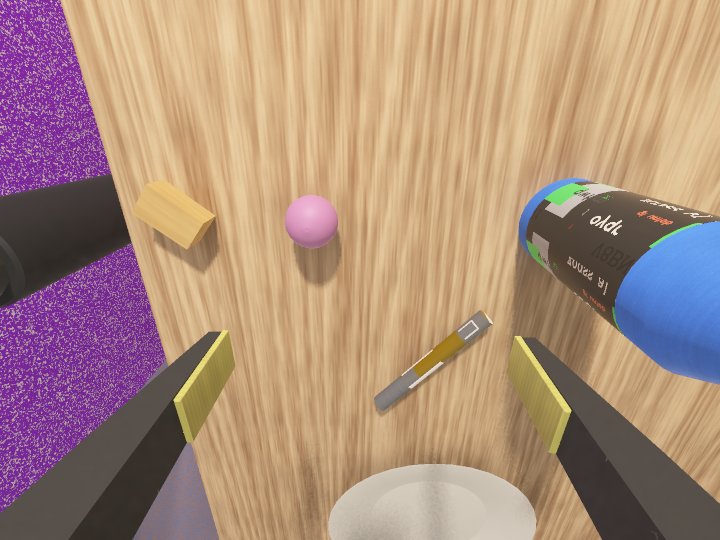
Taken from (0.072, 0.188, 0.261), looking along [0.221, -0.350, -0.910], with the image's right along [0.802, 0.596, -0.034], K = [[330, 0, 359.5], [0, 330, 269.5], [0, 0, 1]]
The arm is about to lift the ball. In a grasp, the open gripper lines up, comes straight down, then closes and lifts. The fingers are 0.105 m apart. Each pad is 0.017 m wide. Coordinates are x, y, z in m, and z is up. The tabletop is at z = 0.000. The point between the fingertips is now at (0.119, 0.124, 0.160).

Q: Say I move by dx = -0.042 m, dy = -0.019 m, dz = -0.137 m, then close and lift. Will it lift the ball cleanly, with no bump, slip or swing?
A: Yes.

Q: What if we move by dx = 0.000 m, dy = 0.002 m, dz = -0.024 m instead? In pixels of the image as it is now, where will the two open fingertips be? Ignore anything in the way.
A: (256, 310) and (492, 314)

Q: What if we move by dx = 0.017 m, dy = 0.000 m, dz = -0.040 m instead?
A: (292, 315) and (502, 319)

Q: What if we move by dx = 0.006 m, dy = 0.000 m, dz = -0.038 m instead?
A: (272, 305) and (488, 309)

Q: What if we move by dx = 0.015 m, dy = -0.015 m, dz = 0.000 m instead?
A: (248, 389) and (508, 395)

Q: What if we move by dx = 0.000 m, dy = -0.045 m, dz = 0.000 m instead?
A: (184, 414) and (429, 421)

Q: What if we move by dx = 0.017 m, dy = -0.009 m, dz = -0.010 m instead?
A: (267, 366) and (513, 372)

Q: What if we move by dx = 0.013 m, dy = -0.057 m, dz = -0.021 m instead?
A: (220, 405) and (426, 411)
